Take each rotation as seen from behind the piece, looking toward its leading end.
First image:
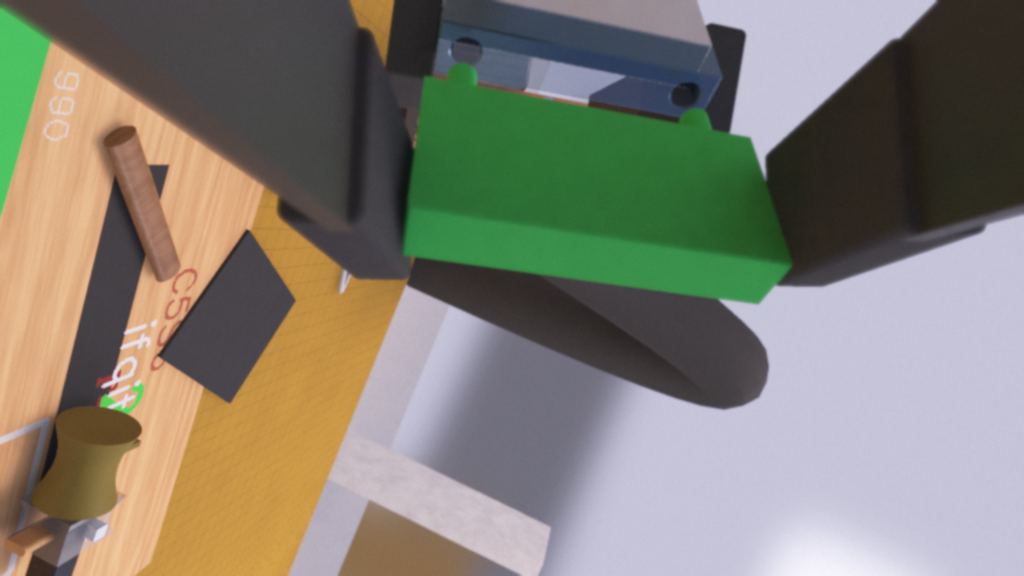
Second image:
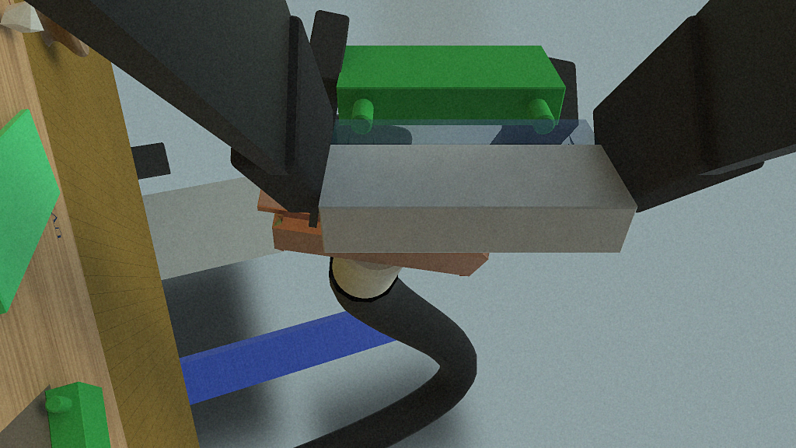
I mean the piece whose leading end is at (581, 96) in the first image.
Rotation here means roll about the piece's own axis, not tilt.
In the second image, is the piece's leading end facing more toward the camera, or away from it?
Toward
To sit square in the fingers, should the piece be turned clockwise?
No
